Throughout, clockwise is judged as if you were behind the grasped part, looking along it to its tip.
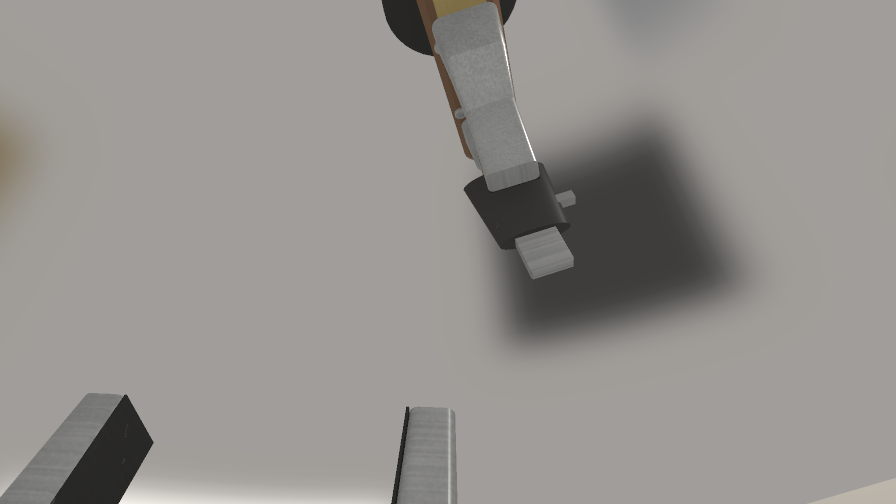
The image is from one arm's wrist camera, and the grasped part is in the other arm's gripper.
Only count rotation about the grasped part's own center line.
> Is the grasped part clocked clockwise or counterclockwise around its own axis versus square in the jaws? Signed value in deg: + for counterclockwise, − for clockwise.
7
